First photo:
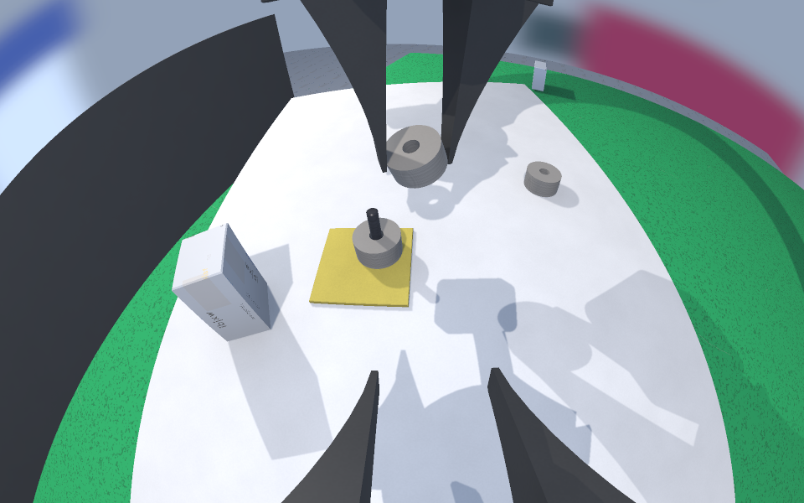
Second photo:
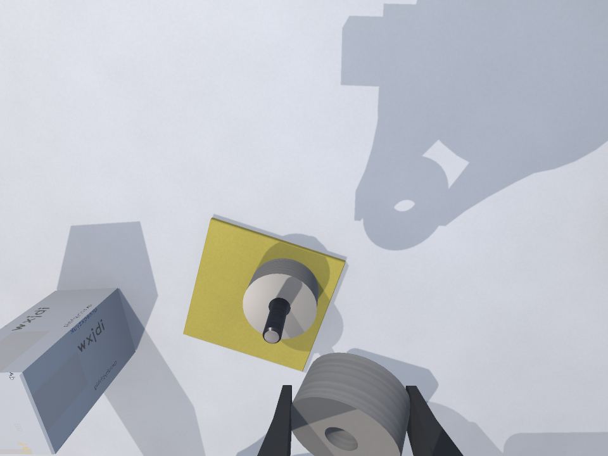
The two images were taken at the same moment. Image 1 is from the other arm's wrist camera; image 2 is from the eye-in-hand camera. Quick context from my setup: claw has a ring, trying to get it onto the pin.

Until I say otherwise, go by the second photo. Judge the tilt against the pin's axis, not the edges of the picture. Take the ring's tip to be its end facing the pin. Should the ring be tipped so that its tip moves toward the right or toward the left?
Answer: Its tip should move toward the left.
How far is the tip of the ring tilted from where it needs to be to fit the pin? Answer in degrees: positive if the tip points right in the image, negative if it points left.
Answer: +17.5°
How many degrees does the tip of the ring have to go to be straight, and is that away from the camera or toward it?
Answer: 12.9°, away from the camera
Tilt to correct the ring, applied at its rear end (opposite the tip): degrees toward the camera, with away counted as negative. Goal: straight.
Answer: 12.9°
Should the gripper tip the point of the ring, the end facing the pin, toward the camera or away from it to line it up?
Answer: Away from it
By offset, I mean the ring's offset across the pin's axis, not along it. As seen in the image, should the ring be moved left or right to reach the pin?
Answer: Left
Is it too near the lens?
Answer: Yes
